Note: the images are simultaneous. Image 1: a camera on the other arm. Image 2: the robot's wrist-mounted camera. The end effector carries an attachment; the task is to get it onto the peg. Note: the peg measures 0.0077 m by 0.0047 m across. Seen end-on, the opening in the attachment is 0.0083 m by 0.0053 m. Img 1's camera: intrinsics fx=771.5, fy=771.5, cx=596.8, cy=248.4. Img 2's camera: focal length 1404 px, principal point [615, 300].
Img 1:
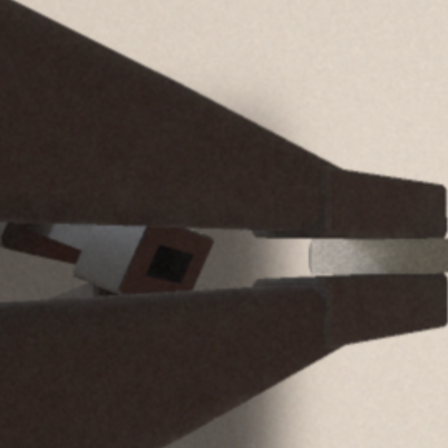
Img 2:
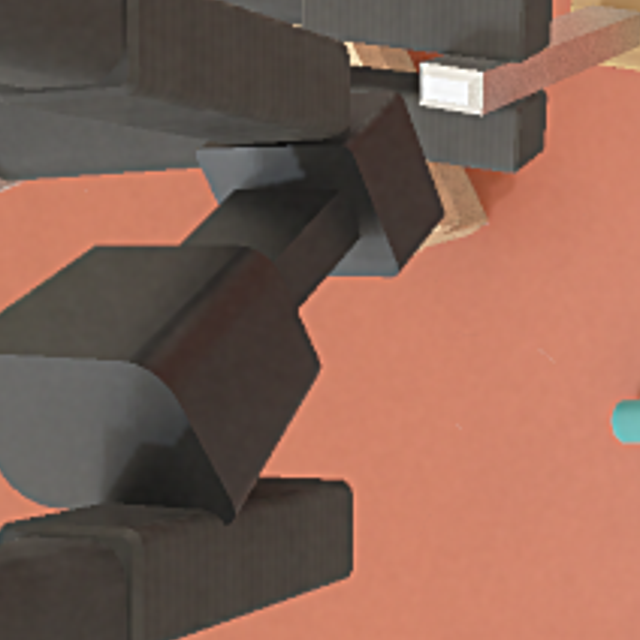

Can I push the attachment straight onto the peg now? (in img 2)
No. Tilt the attachment's rear end 17 deg toward the top of the picture and 8 deg to the near side, pivoting on its leading end. Roll it 12 deg clockwise, as seen from its rear end. Move the attachment 0.0025 m toward the top of the picture and 0.0066 m to the far side. Then guide it straight on.
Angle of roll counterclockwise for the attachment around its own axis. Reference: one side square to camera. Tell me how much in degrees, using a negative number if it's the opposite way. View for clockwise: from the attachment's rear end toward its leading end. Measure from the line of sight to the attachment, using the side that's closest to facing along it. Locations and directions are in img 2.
-35
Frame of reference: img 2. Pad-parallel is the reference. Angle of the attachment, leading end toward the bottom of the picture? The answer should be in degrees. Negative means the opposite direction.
-37
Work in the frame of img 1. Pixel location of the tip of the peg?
[319, 257]
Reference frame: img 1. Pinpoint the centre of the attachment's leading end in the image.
[170, 264]
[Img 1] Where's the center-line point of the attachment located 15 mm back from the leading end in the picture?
[96, 236]
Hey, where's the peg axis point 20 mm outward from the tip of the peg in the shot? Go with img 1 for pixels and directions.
[199, 259]
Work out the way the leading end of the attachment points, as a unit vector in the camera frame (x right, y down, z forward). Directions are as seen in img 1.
[0.93, 0.31, -0.21]
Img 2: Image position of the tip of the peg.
[445, 90]
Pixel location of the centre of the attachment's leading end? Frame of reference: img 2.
[350, 157]
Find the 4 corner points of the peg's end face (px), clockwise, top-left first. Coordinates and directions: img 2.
[424, 76], [468, 83], [467, 104], [423, 97]
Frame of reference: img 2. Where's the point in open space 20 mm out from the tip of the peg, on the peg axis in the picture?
[348, 128]
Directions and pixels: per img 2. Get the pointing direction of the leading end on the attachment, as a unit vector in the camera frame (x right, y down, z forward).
[0.36, -0.60, 0.72]
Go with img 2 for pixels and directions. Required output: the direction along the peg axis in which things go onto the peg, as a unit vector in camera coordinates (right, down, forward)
[0.36, -0.31, 0.88]
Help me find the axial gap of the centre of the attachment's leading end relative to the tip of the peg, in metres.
0.0312
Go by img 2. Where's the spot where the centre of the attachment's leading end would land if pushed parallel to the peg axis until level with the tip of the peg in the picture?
[505, 92]
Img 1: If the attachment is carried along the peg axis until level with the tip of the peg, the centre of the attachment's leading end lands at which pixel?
[344, 262]
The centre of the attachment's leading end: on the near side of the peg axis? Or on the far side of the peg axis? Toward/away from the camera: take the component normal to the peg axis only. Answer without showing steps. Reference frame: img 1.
Far side
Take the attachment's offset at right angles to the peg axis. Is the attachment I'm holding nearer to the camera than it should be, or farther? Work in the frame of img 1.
It's farther than it should be.
